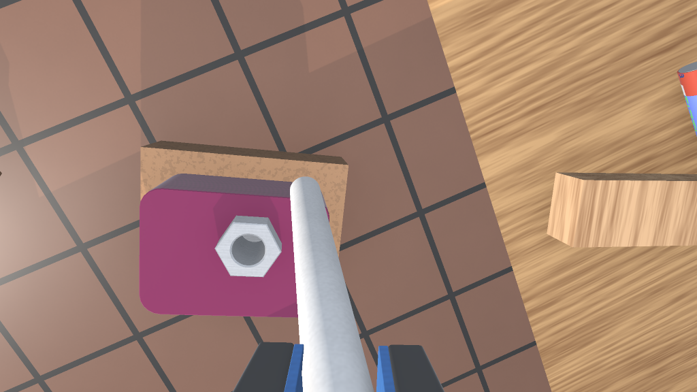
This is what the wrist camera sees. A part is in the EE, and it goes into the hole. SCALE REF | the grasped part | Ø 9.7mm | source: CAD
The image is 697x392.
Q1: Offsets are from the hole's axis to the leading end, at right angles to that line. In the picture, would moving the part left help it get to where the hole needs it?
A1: Yes

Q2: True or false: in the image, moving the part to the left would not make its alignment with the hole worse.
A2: True

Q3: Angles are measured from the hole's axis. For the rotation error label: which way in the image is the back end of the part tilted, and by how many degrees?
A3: Right, 2°

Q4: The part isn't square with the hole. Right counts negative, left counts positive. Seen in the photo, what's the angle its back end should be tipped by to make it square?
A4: 2°

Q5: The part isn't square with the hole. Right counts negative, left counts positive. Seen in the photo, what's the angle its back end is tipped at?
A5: -2°

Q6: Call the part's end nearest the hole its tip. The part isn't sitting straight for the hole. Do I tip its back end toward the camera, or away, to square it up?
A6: Toward

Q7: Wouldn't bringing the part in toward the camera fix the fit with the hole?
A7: No
